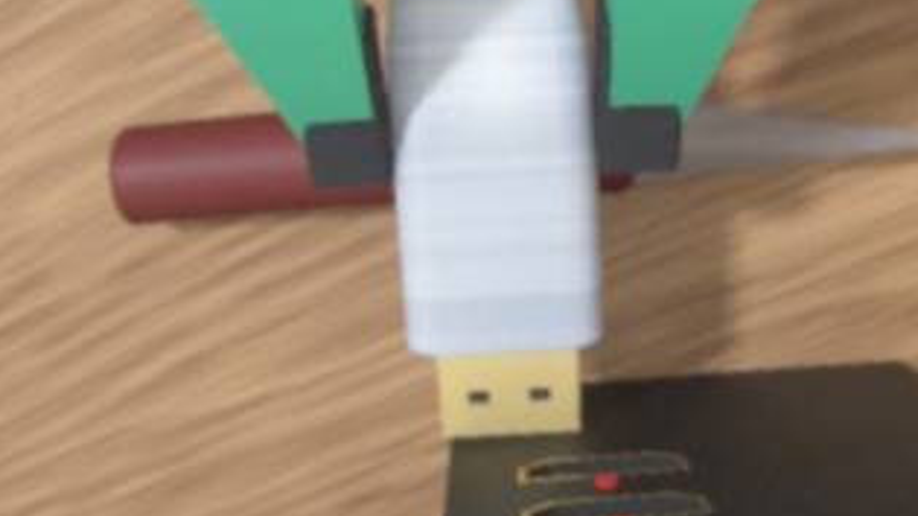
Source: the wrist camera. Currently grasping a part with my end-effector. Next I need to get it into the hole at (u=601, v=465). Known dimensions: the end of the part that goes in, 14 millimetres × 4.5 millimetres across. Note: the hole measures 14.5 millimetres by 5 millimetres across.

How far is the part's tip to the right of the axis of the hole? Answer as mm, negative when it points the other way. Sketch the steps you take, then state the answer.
Tip at [511, 429], hole at [601, 465]
Gap along the axis ≈ 0.4 mm
Pushed straight in, it lands at [511, 433]
Its miss has a component of 87.5 px to the left
Scale that way ≈ 10.08 px/mm
Offset = 87.5 / 10.08 = 8.7 mm
=> -8.7

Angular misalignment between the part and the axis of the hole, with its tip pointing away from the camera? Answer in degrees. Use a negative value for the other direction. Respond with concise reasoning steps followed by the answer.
If it were straight, the part would be seen about 75° from end-on
It's seen about 73° from end-on
Its rear end leans 75 - 73 = 2° nearer to the camera, so its tip points further from the camera
=> 2

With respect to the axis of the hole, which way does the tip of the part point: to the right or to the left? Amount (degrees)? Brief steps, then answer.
Tip at [511, 429]
30 mm back along its center line: [493, 140]
If it were straight, that would be at [484, 140]
The difference has a component of 9.6 px to the right
At about 10.11 px/mm, that's 9.6 / 10.11 = 0.9 mm
Its rear end leans asin(0.9 / 30) = 2° that way, so its tip points to the left
=> 2° left

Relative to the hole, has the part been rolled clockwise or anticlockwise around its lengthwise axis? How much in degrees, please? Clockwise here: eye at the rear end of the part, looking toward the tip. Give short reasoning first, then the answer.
Across its tip, its midline runs from [444, 432] to [578, 425]
Matched to the hole, that would run from [444, 433] to [578, 425]
So it's rolled about 0°
=> 0°

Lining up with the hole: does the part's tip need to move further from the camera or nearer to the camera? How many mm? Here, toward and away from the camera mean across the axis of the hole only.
13.8 mm nearer
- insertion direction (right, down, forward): [0.11, 0.93, 0.34]
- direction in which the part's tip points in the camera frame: [0.08, 0.92, 0.37]
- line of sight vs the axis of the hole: 73°
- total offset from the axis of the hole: 16.3 mm
